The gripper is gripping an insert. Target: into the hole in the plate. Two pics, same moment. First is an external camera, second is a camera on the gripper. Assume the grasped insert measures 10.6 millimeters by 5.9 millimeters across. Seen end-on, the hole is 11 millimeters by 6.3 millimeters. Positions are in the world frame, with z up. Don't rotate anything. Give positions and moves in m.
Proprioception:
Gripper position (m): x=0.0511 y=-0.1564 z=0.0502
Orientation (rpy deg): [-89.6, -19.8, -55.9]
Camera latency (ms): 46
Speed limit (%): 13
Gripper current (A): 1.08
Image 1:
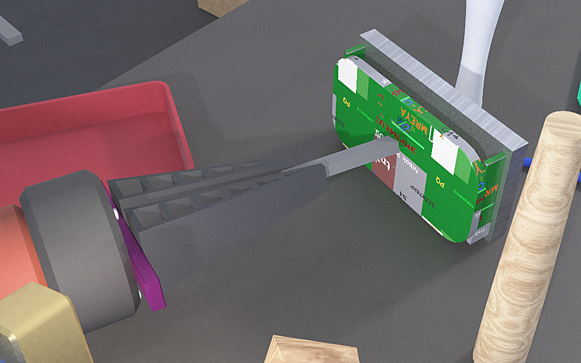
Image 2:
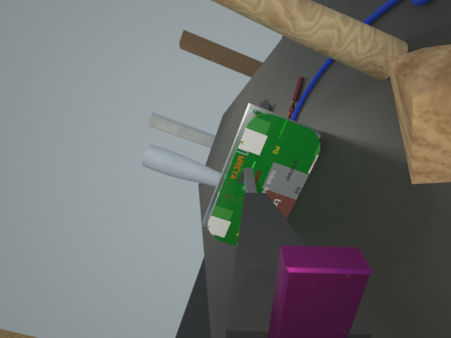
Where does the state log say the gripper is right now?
x=0.0511 y=-0.1564 z=0.0502
